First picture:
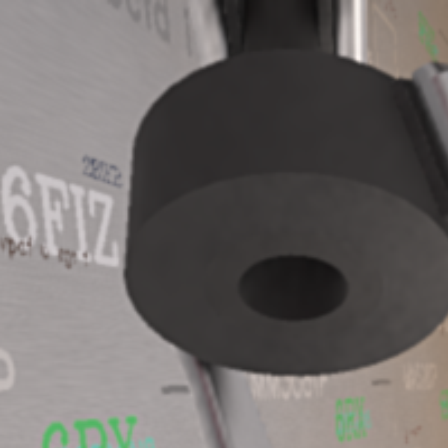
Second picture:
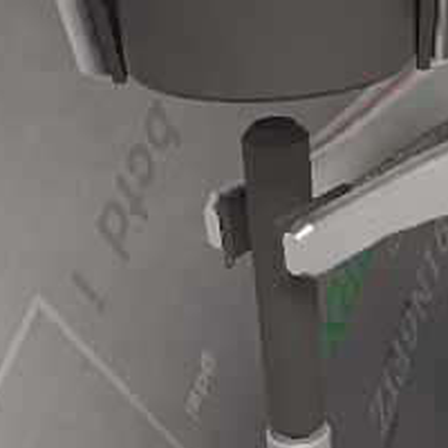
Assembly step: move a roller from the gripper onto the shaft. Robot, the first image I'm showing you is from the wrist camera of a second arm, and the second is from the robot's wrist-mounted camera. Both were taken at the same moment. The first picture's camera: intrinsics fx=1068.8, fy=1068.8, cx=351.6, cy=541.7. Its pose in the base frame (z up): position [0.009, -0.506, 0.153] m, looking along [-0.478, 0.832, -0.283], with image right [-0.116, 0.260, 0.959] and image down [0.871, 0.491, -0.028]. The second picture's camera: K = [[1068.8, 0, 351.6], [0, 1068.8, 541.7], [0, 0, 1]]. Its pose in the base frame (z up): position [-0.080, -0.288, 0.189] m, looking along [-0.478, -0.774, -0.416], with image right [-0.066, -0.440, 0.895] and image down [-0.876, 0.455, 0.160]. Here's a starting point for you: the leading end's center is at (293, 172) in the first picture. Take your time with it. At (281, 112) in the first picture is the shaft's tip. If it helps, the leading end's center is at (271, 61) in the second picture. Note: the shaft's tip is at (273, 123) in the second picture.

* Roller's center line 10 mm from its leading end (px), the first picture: (293, 239)
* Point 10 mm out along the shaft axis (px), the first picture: (281, 177)
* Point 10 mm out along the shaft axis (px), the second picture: (267, 46)
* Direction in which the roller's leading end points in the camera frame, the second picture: [0.03, 0.78, 0.62]
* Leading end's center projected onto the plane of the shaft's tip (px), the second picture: (276, 126)
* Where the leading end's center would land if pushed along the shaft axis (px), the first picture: (293, 117)
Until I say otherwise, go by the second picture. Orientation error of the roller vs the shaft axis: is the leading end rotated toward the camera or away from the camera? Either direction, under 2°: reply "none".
none
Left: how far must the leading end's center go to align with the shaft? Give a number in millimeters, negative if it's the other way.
+0.4
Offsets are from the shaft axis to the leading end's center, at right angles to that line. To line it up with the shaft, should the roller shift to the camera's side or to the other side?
the other side
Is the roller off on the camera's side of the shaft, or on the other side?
the camera's side
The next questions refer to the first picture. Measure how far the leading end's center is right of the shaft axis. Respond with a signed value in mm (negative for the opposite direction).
+1.4
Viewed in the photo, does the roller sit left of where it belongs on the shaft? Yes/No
No
